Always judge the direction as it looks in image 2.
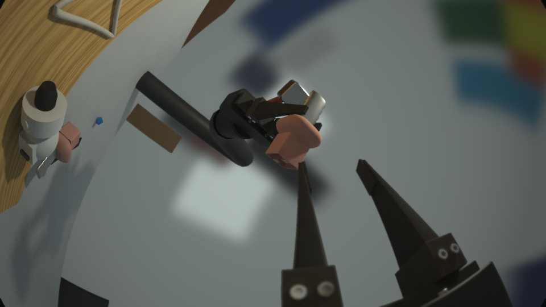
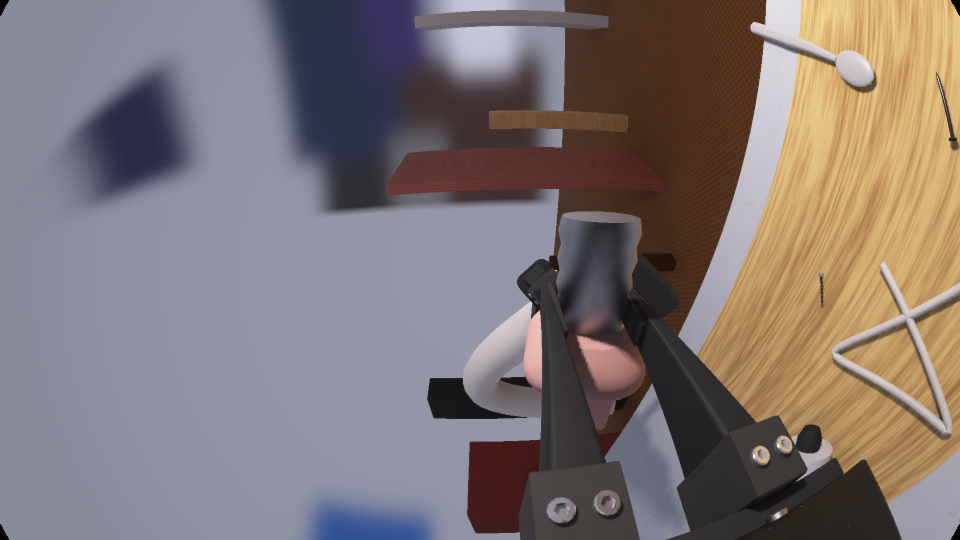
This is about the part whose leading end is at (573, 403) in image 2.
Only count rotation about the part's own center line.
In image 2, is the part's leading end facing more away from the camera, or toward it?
away
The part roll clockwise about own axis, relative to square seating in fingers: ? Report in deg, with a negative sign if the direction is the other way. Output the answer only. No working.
12
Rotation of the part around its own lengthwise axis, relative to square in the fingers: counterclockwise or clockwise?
clockwise
